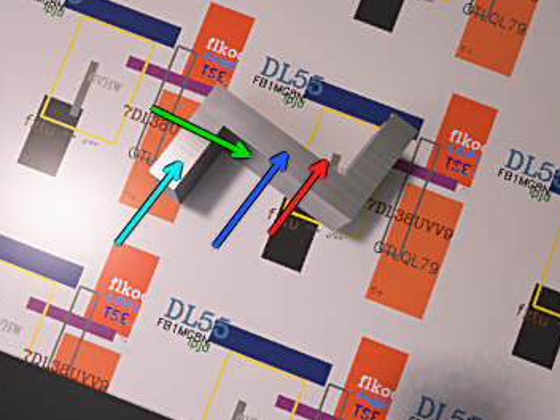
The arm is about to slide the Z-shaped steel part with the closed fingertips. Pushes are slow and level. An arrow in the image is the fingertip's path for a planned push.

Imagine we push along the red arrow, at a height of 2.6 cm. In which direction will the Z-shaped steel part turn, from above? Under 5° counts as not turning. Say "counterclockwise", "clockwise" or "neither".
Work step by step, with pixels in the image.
The push goes from (271, 232) to (324, 162).
In the image, it goes mostly up.
The center of mass is at (279, 162). Projected to the push's height, it's at (281, 156).
The push's line passes right of the center of mass.
Pushing up, right of the center of mass, turns it counterclockwise.
Answer: counterclockwise
